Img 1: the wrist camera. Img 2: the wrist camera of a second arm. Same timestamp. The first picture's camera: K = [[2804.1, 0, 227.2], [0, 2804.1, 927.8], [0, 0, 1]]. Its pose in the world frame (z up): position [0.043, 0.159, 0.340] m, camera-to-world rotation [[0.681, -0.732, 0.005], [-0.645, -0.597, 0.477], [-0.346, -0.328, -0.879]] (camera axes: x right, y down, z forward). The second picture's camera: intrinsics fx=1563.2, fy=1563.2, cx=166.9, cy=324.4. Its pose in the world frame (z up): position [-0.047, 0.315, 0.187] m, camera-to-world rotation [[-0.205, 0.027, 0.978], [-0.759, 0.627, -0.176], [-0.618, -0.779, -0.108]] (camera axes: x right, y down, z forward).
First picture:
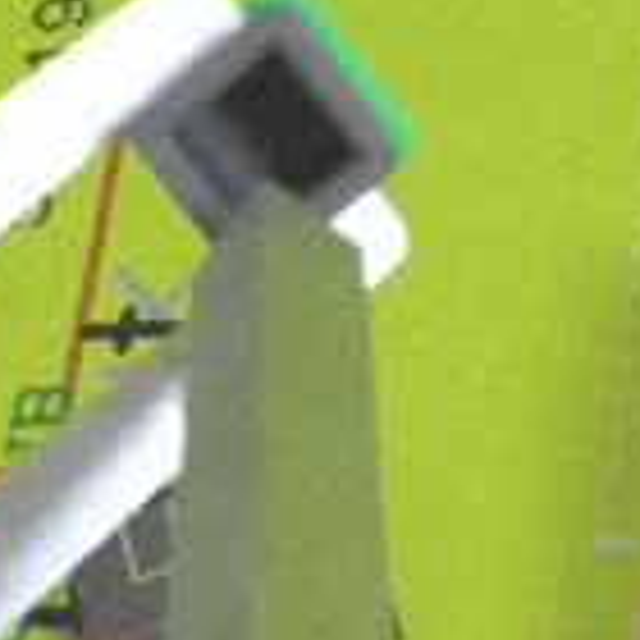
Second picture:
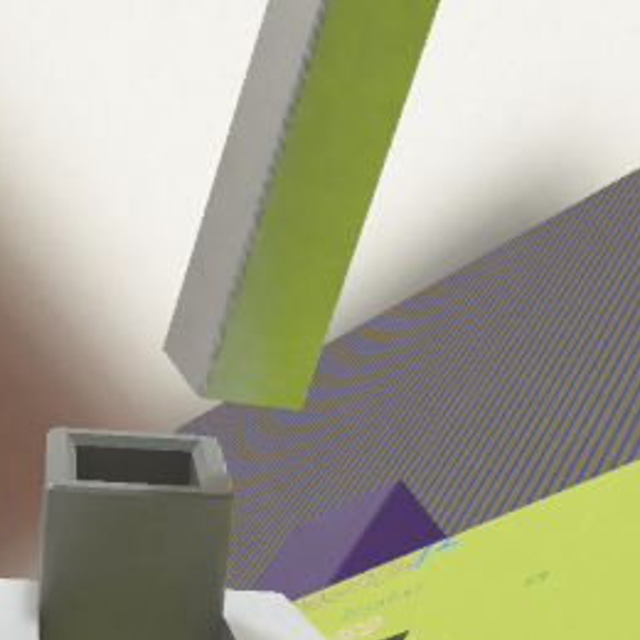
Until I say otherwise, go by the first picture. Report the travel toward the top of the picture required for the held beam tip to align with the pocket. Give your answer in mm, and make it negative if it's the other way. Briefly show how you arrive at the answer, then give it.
Leading end at x=278, y=264, pocket at x=263, y=147
Gap along the axis ≈ 9.2 mm
Pushed straight in, it lands at x=281, y=250
Its miss has a component of 102.5 px toward the bottom of the picture
Scale that way ≈ 12.86 px/mm
Offset = 102.5 / 12.86 = 8.0 mm
Final answer: 8.0

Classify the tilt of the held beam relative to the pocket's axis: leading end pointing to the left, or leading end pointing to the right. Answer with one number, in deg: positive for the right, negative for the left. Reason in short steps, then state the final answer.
Leading end at x=278, y=264
50 mm back along its center line: x=277, y=535
If it were straight, that would be at x=256, y=364
The difference has a component of 21.1 px to the right
At about 16.25 px/mm, that's 21.1 / 16.25 = 1.3 mm
Its back end leans asin(1.3 / 50) = 1° that way, so its leading end points to the left
Final answer: -1

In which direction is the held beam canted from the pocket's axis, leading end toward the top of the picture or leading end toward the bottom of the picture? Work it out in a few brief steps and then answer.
Leading end at x=278, y=264
50 mm back along its center line: x=277, y=535
If it were straight, that would be at x=256, y=364
The difference has a component of 174.0 px toward the bottom of the picture
At about 16.21 px/mm, that's 174.0 / 16.21 = 10.7 mm
Its back end leans asin(10.7 / 50) = 12° that way, so its leading end points toward the top of the picture
Final answer: Up

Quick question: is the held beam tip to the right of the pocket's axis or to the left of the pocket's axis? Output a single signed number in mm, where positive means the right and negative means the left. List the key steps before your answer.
Leading end at x=278, y=264, pocket at x=263, y=147
Gap along the axis ≈ 9.2 mm
Pushed straight in, it lands at x=281, y=250
Its miss has a component of 19.2 px to the right
Scale that way ≈ 12.5 px/mm
Offset = 19.2 / 12.5 = 1.5 mm
Final answer: 1.5

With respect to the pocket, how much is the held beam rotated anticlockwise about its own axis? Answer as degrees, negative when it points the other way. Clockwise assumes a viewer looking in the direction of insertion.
16
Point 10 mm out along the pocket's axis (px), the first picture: x=258, y=158
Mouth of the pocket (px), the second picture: x=137, y=459
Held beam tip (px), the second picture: x=231, y=377
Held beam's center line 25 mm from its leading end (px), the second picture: x=319, y=102
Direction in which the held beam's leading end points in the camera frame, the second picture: [-0.27, 0.90, 0.34]
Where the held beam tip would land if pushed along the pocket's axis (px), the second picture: x=221, y=478

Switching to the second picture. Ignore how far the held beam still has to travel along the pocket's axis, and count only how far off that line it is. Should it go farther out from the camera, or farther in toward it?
Farther out from the camera, 3.0 mm.

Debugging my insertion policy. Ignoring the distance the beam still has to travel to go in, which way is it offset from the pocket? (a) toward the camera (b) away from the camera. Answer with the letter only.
a

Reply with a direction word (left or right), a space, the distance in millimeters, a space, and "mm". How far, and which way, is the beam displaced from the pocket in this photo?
right 7.5 mm

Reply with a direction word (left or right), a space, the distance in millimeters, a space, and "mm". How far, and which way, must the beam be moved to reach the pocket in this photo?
left 7.5 mm
